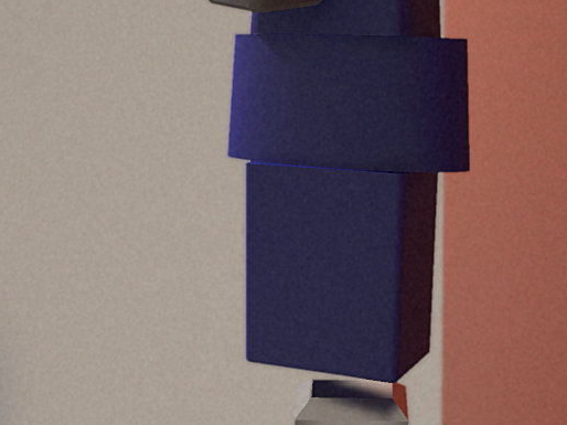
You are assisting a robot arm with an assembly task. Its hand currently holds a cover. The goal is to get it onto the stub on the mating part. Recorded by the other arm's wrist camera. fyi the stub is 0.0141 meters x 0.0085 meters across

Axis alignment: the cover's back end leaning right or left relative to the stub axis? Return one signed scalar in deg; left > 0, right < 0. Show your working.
Leading end at (339, 357)
30 mm back along its center line: (345, 111)
If it were straight, that would be at (341, 120)
The difference has a component of 3.7 px right
At about 8.8 px/mm, that's 3.7 / 8.8 = 0.4 mm
Its back end leans asin(0.4 / 30) = 1° that way, so its leading end points left
Final answer: -1
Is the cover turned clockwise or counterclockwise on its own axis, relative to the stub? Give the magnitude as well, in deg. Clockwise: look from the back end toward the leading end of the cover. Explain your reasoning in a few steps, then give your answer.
Across its leading end, its midline runs from (267, 347) to (415, 367)
Matched to the stub, that would run from (260, 355) to (419, 359)
So it's rolled about 21° clockwise
Final answer: Clockwise, 21°
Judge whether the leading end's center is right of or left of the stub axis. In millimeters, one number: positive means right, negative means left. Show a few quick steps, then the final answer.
Leading end at (339, 357), stub at (352, 388)
Gap along the axis ≈ 4.4 mm
Pushed straight on, it lands at (339, 388)
Its miss has a component of 12.8 px left
Scale that way ≈ 7.95 px/mm
Offset = 12.8 / 7.95 = 1.6 mm
Final answer: -1.6
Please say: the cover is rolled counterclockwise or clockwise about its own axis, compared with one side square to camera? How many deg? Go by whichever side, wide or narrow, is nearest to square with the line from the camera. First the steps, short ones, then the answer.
Across its leading end, its midline runs from (267, 347) to (415, 367)
Square to the camera, that would run from (260, 355) to (419, 359)
So it's rolled about 21° clockwise
Final answer: Clockwise, 21°
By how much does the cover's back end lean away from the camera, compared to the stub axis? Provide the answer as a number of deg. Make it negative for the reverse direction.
12
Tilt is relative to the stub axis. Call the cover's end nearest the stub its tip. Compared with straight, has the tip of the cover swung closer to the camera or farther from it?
closer
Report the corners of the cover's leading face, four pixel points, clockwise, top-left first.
(242, 362), (290, 333), (432, 352), (396, 384)
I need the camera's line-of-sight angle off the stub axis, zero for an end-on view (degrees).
59°
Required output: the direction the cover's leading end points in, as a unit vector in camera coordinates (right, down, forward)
[-0.03, 0.97, 0.24]
